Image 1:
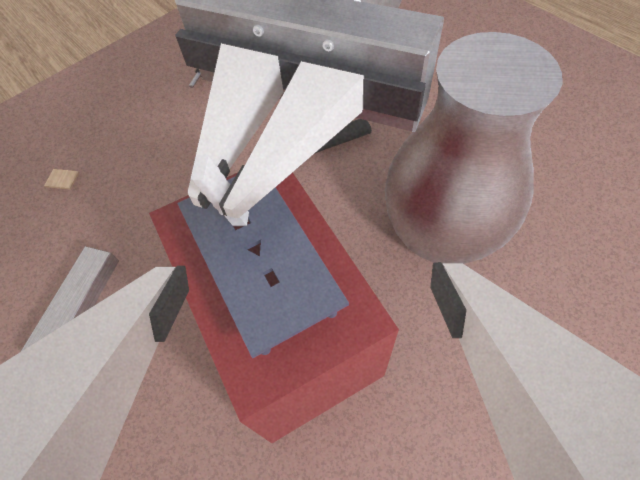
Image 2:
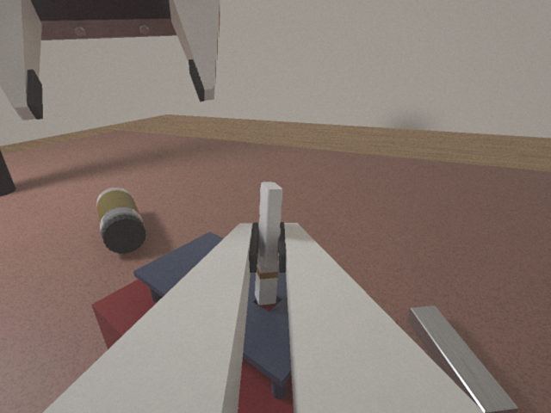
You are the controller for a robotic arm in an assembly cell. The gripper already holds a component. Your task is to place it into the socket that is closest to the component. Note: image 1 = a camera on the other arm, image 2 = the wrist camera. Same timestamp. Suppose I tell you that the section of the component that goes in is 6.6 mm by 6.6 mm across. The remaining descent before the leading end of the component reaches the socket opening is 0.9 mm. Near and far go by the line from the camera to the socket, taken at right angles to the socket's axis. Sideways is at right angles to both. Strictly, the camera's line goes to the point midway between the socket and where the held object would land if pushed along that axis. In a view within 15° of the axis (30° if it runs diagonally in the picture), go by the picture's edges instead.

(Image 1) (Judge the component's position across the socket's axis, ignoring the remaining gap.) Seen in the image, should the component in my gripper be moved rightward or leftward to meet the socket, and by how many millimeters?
Leftward, 1 mm
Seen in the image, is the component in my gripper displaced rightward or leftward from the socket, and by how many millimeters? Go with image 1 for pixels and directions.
Rightward, 1 mm
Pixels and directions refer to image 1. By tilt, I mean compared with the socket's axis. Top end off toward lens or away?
toward
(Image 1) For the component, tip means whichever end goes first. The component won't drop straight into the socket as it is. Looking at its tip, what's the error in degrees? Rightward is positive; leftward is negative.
+9°
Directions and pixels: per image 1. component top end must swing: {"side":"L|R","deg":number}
{"side":"R","deg":9}
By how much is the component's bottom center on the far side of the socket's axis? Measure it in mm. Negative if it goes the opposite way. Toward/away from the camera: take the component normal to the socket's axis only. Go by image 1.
0
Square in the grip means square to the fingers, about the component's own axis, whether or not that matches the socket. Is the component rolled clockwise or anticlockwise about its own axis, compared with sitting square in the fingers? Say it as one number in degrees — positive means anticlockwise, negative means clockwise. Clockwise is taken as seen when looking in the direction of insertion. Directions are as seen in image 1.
16
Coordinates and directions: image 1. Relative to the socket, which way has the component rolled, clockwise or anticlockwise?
clockwise
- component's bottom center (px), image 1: [241, 219]
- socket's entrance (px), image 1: [239, 220]
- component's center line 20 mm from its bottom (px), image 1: [224, 198]
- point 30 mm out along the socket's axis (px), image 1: [223, 179]
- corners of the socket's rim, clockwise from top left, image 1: [228, 217], [243, 210], [250, 222], [235, 230]
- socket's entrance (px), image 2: [267, 300]
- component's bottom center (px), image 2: [265, 299]
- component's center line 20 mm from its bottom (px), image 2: [267, 251]
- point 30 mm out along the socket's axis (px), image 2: [265, 232]
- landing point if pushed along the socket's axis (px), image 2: [265, 301]
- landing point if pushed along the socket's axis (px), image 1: [241, 220]
